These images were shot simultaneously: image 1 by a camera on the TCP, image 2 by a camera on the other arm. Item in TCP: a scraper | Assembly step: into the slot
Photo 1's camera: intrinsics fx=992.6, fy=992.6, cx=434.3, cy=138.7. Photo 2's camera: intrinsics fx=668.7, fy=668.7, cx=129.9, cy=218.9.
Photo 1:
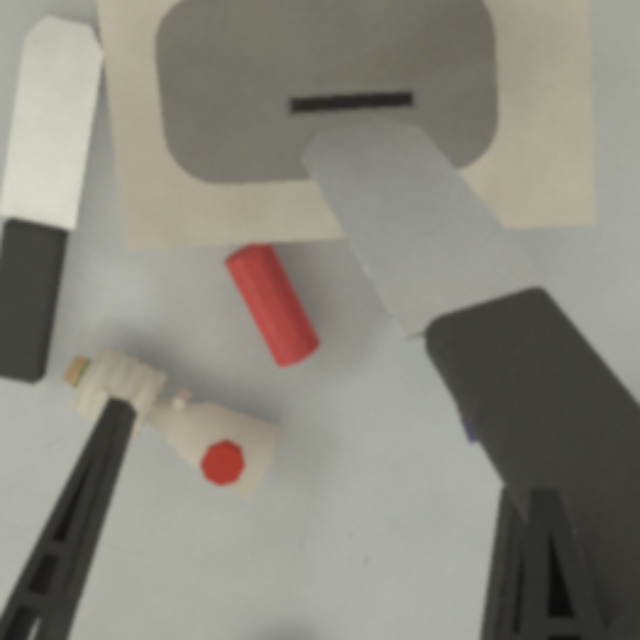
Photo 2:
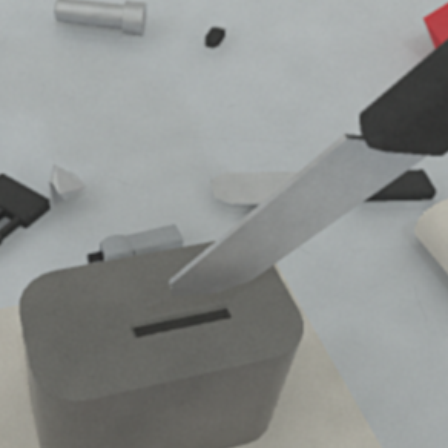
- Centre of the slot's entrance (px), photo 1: [351, 102]
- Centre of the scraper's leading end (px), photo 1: [350, 126]
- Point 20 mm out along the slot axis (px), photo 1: [342, 117]
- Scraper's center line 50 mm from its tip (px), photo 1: [440, 255]
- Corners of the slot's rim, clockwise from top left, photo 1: [289, 98], [412, 91], [413, 106], [290, 113]
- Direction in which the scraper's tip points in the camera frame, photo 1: [-0.37, -0.44, 0.82]
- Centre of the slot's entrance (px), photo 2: [183, 320]
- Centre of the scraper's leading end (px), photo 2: [194, 293]
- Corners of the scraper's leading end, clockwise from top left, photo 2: [172, 294], [216, 291], [216, 293], [172, 296]
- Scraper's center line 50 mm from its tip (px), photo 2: [329, 190]
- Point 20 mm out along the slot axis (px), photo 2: [190, 272]
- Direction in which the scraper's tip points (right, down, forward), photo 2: [-0.45, 0.48, 0.75]
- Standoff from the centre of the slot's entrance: 14.6 mm
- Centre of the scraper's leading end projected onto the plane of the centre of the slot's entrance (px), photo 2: [189, 328]
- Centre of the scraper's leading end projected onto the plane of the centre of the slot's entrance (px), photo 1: [355, 114]

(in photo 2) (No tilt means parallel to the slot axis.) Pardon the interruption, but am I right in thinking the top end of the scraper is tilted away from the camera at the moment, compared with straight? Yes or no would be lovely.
No

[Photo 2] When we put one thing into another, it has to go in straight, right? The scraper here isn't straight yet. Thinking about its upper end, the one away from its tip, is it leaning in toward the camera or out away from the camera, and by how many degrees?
In toward the camera, 7 degrees.

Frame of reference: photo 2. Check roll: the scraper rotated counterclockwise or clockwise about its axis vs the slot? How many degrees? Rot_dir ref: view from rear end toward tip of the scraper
Counterclockwise, 4°

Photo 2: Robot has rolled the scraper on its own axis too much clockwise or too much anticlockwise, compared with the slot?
anticlockwise

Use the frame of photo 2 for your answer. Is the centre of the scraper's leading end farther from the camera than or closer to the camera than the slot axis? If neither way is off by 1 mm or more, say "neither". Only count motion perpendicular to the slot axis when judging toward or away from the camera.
Closer

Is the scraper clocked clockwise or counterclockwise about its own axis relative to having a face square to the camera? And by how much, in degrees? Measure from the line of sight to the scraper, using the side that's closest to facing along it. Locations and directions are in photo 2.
Clockwise, 26°

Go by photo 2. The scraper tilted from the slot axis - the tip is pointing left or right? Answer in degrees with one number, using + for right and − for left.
-27

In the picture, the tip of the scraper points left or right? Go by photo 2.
left

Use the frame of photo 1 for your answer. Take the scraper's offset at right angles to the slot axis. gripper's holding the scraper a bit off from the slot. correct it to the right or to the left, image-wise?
to the left
